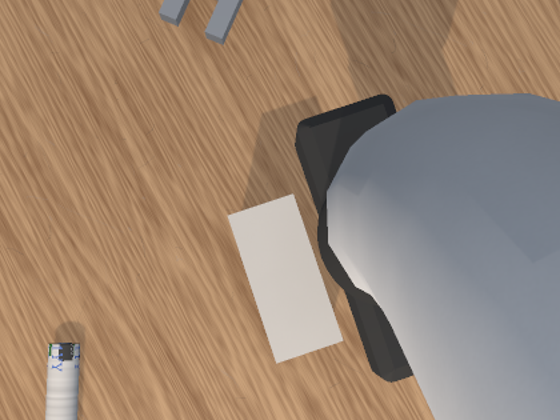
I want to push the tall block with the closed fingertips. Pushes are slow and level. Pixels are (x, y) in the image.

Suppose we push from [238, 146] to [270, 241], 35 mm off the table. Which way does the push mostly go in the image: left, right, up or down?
down

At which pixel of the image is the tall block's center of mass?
[283, 280]

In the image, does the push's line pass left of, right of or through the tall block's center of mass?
Through it

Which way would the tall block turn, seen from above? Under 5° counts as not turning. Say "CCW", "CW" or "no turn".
no turn
